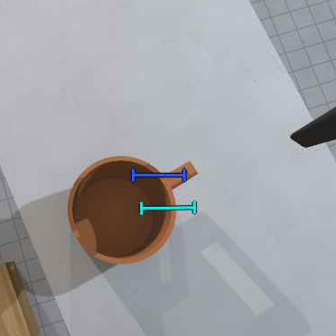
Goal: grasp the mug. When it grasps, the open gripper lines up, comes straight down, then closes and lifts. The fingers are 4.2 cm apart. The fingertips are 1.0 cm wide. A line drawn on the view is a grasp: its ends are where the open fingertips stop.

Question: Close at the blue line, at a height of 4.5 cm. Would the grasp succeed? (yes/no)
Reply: no
